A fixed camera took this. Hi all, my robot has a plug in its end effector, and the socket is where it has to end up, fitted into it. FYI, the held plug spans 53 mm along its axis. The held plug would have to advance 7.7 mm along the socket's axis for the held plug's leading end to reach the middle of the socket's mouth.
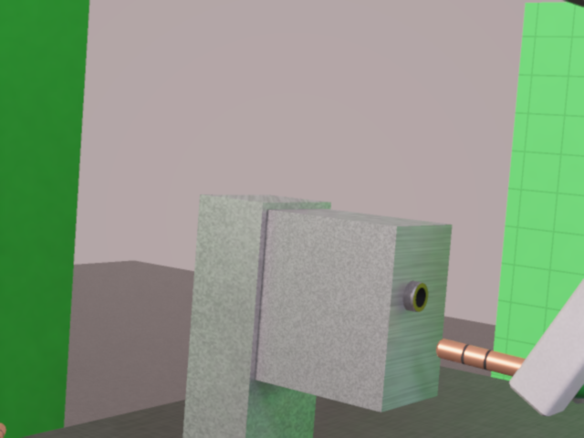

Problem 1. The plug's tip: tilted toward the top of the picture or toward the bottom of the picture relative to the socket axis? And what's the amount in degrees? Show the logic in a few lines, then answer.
Tip at (439, 347)
20 mm back along its center line: (497, 362)
If it were straight, that would be at (496, 359)
The difference has a component of 2.7 px toward the bottom of the picture
At about 3.26 px/mm, that's 2.7 / 3.26 = 0.8 mm
Its rear end leans asin(0.8 / 20) = 2° that way, so its tip points toward the top of the picture
=> up, 2°
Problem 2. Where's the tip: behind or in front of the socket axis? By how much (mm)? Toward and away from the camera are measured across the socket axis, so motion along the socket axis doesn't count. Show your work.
Tip at (439, 347), socket at (420, 297)
Gap along the axis ≈ 7.7 mm
Pushed straight in, it lands at (418, 343)
Its miss has a component of 6.2 px away from the viewer
Scale that way ≈ 1.55 px/mm
Offset = 6.2 / 1.55 = 4.0 mm
=> behind, 4.0 mm
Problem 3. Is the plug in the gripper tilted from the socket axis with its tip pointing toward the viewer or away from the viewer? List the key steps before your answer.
Tip at (439, 347)
20 mm back along its center line: (497, 362)
If it were straight, that would be at (496, 359)
The difference has a component of 2.8 px away from the viewer
At about 1.42 px/mm, that's 2.8 / 1.42 = 2.0 mm
Its rear end leans asin(2.0 / 20) = 6° that way, so its tip points toward the viewer
=> toward
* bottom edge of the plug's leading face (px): (437, 354)
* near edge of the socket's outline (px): (415, 296)
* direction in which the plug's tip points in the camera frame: [-0.83, -0.16, 0.53]
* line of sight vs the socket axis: 60°
